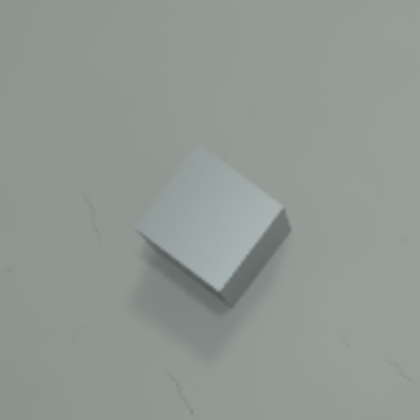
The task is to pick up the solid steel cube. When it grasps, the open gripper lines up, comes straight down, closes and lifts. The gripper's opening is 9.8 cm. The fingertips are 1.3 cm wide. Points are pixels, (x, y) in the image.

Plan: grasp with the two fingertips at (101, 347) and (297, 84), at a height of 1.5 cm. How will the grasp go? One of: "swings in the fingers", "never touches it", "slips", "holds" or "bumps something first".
holds
